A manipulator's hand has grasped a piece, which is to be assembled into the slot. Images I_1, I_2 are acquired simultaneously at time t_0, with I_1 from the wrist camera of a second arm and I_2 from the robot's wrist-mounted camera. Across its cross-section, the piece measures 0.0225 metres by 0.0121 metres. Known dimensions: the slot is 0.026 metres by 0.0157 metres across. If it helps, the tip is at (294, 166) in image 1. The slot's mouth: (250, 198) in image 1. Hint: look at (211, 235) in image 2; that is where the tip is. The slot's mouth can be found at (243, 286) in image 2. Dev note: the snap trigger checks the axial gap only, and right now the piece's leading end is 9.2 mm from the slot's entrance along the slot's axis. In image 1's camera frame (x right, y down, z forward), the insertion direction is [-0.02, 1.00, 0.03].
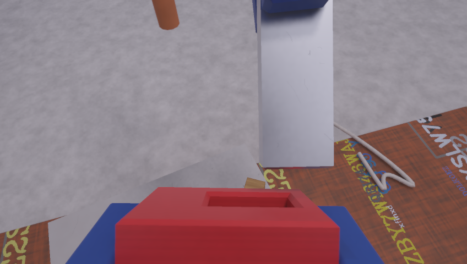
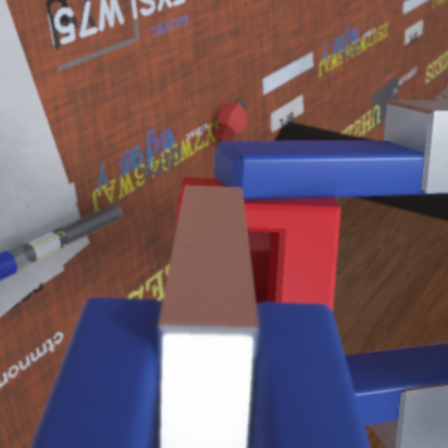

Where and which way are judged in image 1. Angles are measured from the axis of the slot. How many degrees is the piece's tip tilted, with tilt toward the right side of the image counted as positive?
2°

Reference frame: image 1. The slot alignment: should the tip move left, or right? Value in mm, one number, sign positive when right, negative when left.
-14

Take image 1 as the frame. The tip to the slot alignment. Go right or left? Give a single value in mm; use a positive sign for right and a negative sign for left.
-14

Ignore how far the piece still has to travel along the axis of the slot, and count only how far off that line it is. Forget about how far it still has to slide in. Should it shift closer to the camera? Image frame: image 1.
Yes

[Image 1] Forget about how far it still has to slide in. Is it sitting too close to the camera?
No
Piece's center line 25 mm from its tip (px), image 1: (293, 92)
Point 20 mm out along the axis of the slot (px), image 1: (251, 134)
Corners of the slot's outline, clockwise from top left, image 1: (210, 192), (287, 193), (298, 206), (206, 205)
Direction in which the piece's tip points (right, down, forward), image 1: [0.02, 1.00, 0.03]
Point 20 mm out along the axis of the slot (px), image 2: (246, 323)
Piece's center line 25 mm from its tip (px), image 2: (209, 282)
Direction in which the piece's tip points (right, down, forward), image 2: [-0.05, -0.22, 0.97]
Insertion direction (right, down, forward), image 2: [-0.05, -0.18, 0.98]
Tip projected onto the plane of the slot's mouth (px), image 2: (212, 222)
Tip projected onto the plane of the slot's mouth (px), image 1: (293, 193)

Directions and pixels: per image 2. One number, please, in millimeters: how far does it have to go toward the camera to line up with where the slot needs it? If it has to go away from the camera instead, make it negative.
-16 mm

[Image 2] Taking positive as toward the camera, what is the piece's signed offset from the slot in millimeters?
+16 mm
